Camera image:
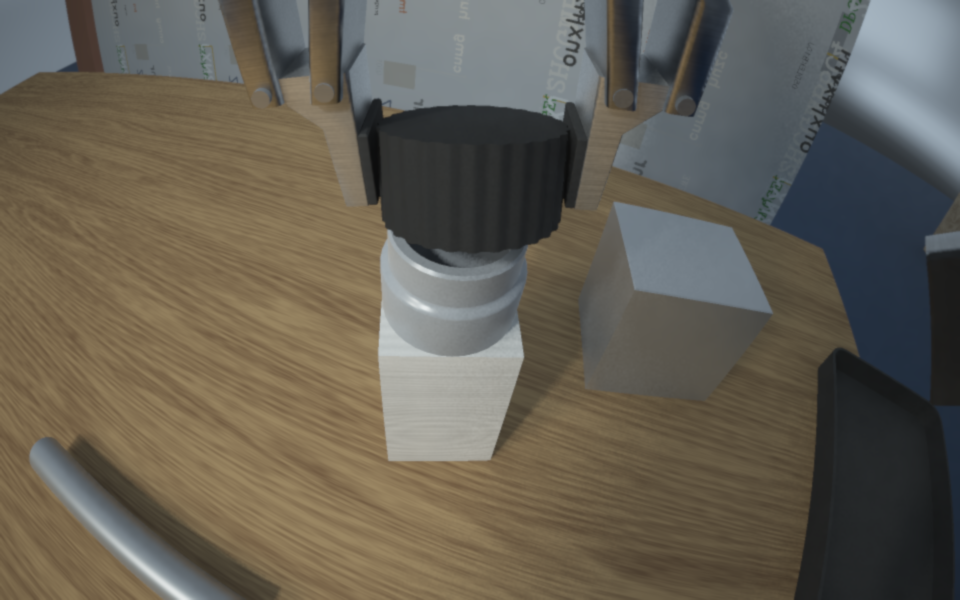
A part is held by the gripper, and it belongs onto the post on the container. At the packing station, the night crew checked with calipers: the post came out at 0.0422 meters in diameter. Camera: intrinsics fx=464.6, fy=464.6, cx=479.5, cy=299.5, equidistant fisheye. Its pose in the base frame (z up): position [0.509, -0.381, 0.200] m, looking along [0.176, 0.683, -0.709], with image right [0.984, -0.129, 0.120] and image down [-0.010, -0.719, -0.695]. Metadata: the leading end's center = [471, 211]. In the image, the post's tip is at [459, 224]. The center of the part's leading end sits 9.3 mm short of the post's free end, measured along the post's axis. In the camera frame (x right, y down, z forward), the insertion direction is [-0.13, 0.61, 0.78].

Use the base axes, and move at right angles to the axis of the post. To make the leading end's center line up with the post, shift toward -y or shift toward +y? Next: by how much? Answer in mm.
+y, 5 mm
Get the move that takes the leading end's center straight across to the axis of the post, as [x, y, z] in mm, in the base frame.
[-2.0, 5.0, 0.6]
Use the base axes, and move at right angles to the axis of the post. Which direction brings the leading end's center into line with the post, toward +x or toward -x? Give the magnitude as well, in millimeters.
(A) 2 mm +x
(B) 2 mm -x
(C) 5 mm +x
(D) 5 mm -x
B
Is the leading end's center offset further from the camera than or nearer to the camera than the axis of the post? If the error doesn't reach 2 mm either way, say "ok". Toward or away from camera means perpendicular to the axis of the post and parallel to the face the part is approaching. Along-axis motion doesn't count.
Nearer
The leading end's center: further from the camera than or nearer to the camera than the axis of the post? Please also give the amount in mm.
Nearer, 5 mm
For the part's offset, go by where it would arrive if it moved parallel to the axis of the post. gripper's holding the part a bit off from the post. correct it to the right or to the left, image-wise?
to the left
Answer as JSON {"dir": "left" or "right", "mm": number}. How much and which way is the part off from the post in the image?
{"dir": "right", "mm": 3}
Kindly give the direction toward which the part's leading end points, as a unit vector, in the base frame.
[0.07, -0.21, -0.97]
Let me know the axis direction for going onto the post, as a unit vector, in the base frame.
[0.01, 0.11, -0.99]
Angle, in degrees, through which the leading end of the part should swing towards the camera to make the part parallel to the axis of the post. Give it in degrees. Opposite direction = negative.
-18
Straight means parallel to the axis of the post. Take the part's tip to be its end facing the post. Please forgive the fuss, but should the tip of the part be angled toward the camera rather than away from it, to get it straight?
No
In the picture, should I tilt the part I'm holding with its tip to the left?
Yes
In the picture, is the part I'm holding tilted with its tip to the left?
No
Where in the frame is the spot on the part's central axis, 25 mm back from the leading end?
[473, 121]
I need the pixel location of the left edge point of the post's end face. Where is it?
[391, 215]
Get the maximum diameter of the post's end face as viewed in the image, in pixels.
137 px
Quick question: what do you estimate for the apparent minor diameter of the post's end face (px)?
93 px
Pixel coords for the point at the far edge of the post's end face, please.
[465, 182]
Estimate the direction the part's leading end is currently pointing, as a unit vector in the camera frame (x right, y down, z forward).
[-0.02, 0.83, 0.56]
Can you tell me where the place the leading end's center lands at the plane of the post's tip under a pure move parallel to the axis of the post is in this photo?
[467, 236]
